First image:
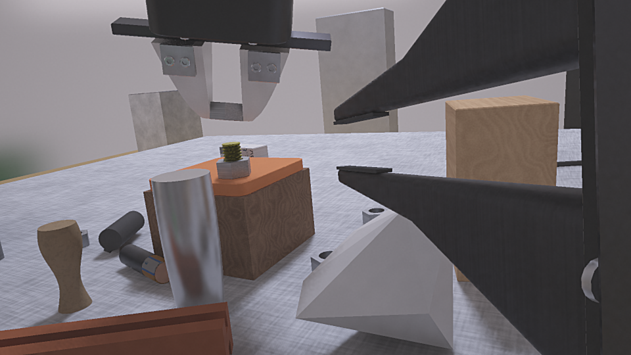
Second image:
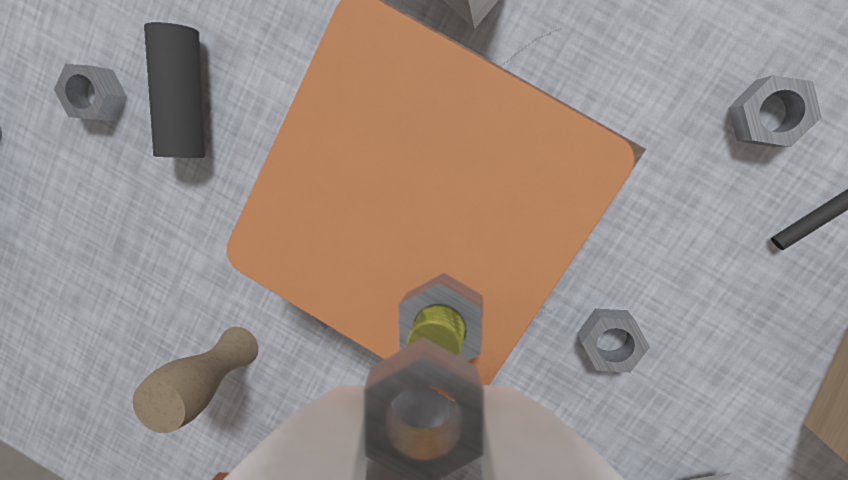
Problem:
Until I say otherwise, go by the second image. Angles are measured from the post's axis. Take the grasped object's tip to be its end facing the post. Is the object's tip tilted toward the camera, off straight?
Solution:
No.
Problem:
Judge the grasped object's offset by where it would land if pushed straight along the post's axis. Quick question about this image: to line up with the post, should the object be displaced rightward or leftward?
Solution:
It should be displaced leftward.
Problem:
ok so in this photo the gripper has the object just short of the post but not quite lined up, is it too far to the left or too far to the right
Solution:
too far to the right
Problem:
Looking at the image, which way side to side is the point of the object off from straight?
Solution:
Left
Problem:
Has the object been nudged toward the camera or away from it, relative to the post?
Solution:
Away from it
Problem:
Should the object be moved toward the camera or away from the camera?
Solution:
toward the camera
